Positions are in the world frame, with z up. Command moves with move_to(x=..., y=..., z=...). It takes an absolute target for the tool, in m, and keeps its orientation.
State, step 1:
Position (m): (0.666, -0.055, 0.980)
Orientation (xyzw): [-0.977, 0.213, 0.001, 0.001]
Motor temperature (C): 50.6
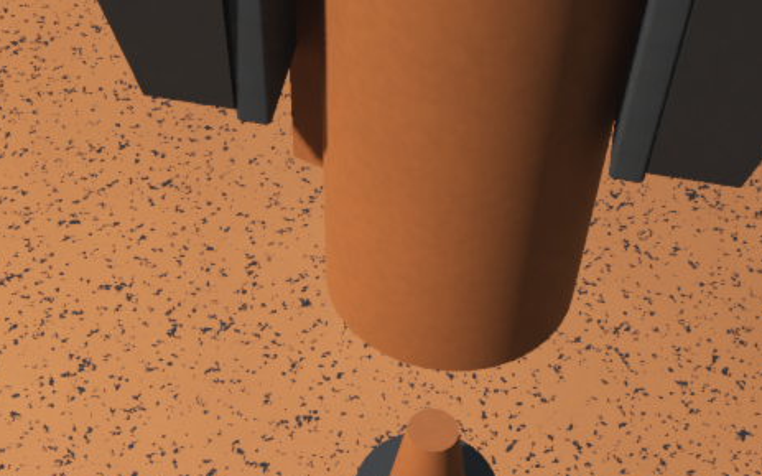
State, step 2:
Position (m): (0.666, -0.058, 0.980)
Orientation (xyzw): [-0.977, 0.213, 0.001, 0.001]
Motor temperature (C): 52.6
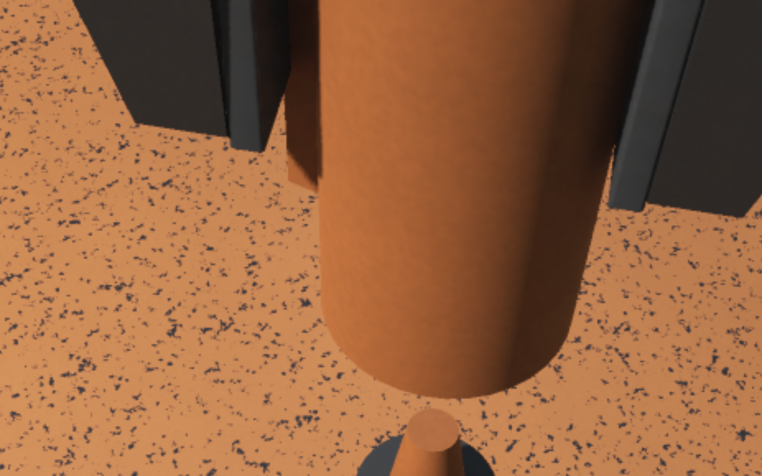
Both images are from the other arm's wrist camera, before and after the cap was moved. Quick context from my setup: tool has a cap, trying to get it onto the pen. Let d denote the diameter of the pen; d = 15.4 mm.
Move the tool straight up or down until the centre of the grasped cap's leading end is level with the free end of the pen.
move_to(x=0.666, y=-0.058, z=0.962)

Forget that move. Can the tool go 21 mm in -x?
move_to(x=0.645, y=-0.058, z=0.980)
